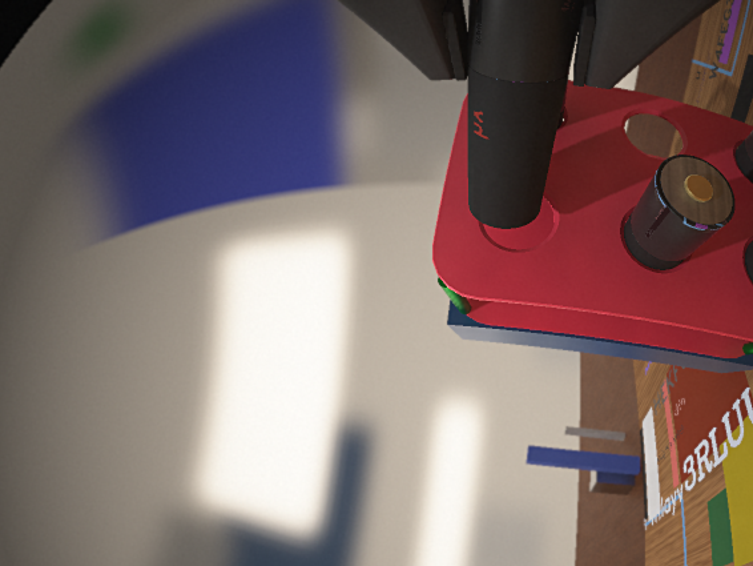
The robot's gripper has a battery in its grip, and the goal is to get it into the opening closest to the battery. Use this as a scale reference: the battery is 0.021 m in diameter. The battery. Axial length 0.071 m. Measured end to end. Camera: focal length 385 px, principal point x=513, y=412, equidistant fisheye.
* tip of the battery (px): x=504, y=203
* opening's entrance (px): x=518, y=216
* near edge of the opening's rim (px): x=520, y=248
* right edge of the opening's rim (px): x=554, y=214
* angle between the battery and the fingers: 17 degrees
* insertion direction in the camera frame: [0.02, -0.04, 1.00]
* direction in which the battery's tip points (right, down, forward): [-0.08, 0.24, 0.97]
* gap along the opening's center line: 3.0 mm
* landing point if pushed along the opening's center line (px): x=505, y=208
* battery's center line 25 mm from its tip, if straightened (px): x=499, y=155
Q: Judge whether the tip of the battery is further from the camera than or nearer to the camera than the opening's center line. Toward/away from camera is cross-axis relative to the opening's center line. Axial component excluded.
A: further
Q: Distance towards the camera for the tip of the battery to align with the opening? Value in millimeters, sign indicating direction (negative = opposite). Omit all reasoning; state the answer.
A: 2.9
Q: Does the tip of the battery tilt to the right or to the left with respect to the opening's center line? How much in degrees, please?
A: 7 degrees left
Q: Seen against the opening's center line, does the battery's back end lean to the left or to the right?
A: right
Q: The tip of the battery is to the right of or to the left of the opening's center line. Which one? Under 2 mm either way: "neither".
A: left
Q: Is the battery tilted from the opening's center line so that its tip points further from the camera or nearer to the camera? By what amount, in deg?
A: 16 degrees nearer
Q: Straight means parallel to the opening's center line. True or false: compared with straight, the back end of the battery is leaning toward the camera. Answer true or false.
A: false
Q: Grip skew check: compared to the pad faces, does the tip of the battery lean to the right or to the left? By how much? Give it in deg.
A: 4 degrees left
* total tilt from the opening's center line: 17 degrees
